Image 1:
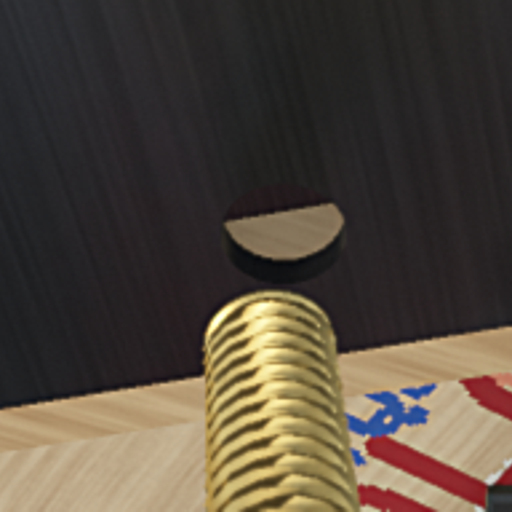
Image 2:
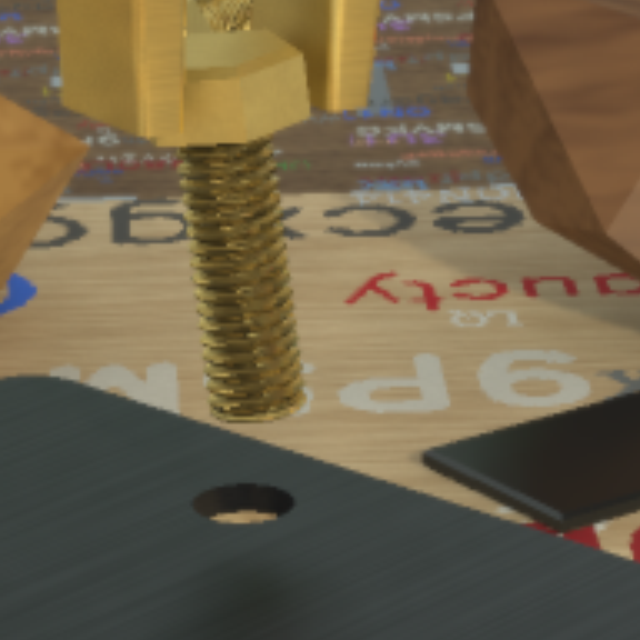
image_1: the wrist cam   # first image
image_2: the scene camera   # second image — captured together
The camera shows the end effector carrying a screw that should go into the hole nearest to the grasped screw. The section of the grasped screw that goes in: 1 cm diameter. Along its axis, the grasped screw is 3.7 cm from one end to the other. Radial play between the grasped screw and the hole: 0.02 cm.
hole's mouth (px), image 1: (283, 235)
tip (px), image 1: (269, 340)
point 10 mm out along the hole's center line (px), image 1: (281, 324)
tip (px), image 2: (258, 408)
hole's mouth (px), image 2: (243, 503)
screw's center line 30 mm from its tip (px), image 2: (221, 118)
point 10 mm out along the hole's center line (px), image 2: (241, 409)
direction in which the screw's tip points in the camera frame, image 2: [0.13, 0.96, 0.26]
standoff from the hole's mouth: 10.1 mm
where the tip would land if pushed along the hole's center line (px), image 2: (260, 502)
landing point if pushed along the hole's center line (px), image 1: (272, 249)

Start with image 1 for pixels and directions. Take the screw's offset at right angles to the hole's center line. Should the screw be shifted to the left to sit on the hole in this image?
No

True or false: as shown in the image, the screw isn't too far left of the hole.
False

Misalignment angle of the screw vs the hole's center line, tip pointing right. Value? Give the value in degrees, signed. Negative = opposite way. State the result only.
-4

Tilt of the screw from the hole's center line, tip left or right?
left

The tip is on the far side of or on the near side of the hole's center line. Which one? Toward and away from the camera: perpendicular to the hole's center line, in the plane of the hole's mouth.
far side

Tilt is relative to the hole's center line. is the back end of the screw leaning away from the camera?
no

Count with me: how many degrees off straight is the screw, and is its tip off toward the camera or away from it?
4 degrees, away from the camera.

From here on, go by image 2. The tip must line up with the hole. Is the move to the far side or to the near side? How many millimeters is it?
near side, 0.1 mm

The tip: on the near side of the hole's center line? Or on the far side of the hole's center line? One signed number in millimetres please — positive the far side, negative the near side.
0.1
